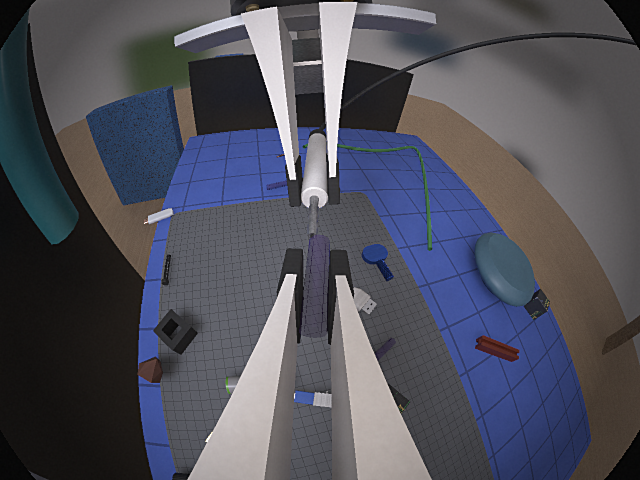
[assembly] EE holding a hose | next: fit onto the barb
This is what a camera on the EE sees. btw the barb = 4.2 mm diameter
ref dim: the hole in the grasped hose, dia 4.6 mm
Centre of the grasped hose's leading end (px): (319, 241)
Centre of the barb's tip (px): (312, 236)
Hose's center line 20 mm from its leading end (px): (316, 289)
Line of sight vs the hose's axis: 44 degrees
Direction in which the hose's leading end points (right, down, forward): [0.05, -0.69, 0.72]
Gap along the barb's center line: 3.6 mm
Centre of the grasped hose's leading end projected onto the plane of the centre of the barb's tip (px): (319, 234)
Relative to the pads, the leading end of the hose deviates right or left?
Right
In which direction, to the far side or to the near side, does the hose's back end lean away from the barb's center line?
Near side
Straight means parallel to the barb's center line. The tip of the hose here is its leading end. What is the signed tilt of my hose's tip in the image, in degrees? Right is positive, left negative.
2°
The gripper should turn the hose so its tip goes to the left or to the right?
So the tip goes to the left.
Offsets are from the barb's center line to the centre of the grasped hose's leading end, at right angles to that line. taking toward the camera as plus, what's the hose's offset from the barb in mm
+0.9 mm
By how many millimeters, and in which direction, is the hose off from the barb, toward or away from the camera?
0.9 mm toward the camera
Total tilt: 3 degrees
